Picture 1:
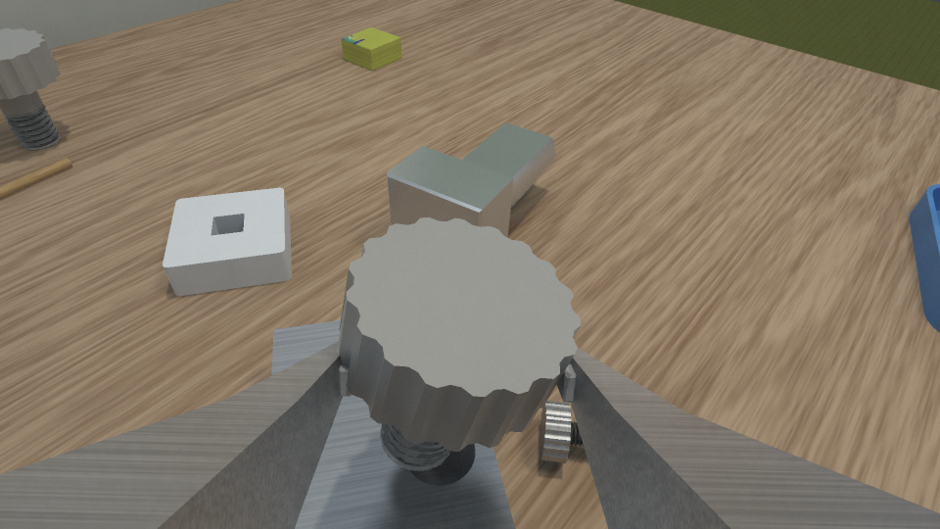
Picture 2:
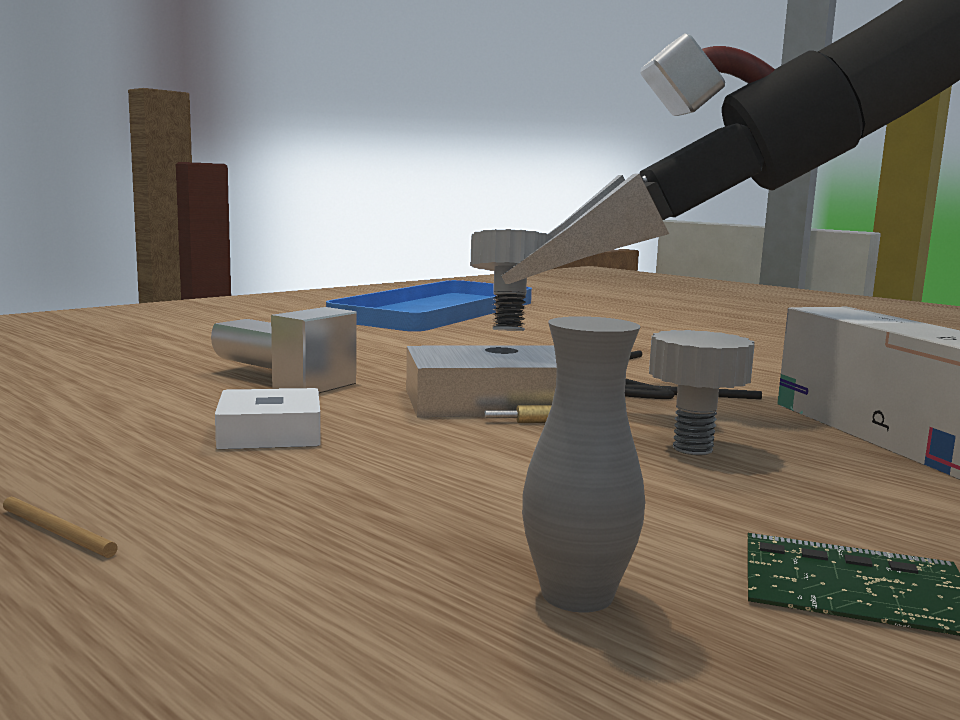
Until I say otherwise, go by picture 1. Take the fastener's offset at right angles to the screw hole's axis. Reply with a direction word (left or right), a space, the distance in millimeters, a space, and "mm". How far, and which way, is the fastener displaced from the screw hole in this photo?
left 6.4 mm
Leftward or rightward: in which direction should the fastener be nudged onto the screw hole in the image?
Rightward
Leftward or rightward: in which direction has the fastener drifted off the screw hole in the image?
Leftward
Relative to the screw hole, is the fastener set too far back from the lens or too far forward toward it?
Too far forward toward the lens, 3.1 mm.
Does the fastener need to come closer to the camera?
No.
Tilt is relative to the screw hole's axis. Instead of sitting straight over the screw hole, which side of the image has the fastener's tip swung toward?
Left
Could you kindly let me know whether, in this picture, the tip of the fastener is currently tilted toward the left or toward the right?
The tip is tilted toward the left.
